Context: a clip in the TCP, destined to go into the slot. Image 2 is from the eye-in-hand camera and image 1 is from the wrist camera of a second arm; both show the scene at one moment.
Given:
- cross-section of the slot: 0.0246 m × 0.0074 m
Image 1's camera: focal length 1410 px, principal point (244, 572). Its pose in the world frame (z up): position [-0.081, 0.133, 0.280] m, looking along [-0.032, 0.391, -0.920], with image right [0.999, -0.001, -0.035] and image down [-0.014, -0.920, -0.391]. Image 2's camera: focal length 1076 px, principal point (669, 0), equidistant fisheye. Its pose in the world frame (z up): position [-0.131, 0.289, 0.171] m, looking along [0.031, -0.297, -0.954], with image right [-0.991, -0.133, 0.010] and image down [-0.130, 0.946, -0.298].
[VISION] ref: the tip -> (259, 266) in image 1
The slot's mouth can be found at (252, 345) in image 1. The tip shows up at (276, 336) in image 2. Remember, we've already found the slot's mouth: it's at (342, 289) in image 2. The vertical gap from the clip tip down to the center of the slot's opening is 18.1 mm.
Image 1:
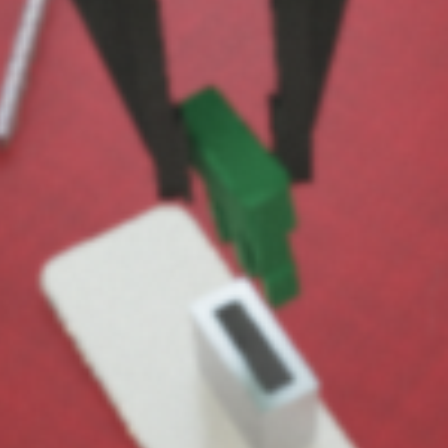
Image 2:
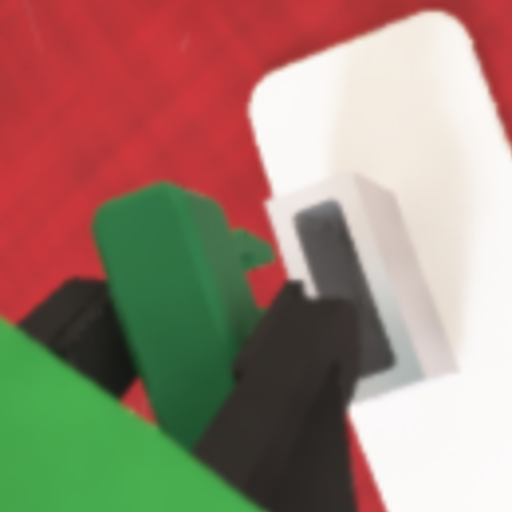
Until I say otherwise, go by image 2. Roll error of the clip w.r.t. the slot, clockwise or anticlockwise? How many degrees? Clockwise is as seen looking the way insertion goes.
0.8° anticlockwise
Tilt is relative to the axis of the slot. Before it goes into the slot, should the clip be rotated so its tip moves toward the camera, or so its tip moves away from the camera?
It should be rotated so its tip moves toward the camera.
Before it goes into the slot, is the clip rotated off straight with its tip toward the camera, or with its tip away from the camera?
It's rotated with its tip away from the camera.
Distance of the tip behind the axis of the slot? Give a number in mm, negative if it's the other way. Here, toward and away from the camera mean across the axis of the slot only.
+2.7
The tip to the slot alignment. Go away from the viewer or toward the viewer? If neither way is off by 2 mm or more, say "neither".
toward
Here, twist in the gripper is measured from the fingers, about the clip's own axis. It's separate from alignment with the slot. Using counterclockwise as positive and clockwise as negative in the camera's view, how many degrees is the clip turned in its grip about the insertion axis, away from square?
+23.2°
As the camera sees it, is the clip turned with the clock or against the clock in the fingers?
against
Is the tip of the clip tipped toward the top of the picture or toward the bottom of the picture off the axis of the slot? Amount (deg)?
0.7° up
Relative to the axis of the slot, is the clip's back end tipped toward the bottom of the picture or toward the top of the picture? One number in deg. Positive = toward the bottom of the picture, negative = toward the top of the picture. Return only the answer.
+0.7
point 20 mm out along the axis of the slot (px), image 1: (249, 289)
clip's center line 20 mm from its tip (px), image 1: (243, 203)
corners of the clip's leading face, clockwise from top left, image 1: (217, 238), (246, 221), (302, 294), (273, 312)
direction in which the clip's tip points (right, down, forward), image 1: [0.15, 0.38, 0.91]
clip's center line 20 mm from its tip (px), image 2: (231, 339)
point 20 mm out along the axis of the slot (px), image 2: (294, 282)
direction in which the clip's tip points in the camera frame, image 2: [-0.13, 0.28, 0.95]
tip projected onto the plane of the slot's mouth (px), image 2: (321, 336)
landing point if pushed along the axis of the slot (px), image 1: (261, 317)
